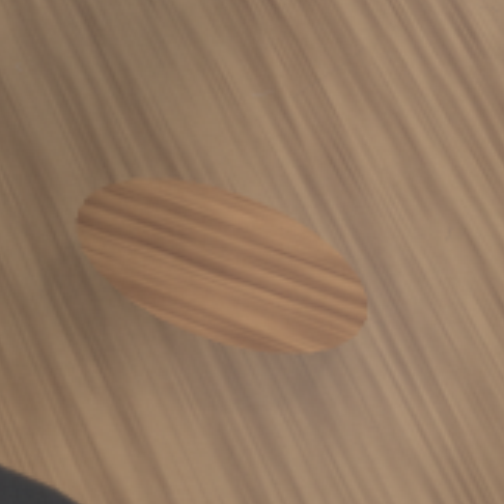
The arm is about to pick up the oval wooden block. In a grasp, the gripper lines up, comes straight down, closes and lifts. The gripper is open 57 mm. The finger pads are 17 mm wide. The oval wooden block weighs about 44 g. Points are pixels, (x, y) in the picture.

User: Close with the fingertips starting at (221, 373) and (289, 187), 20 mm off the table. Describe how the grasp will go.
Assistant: It's held firmly, and lifts cleanly.
